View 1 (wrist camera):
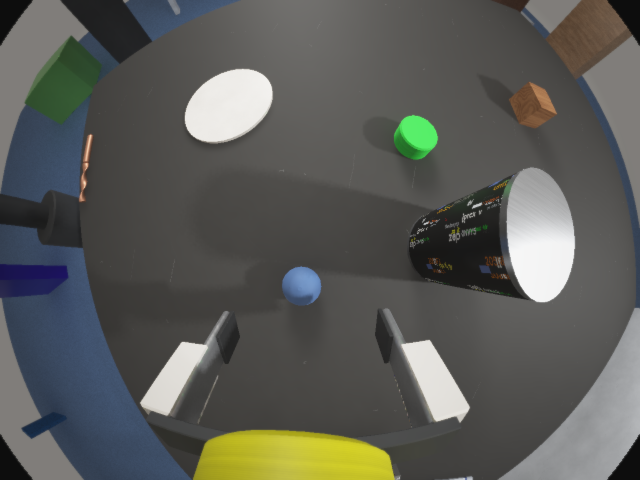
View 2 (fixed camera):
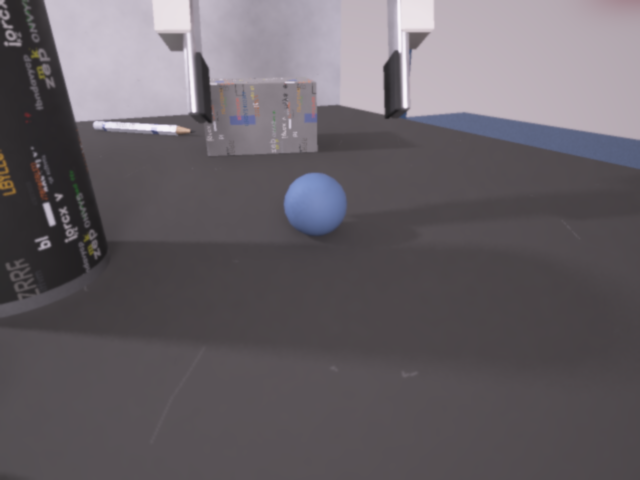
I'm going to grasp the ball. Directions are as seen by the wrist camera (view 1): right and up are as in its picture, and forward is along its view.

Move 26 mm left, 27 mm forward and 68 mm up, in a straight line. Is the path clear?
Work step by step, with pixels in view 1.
Path of the gripper's tip: (305, 325) to (271, 219)
Height above the table: 54 mm to 32 mm
Nothing is in the way.
Answer: Yes.
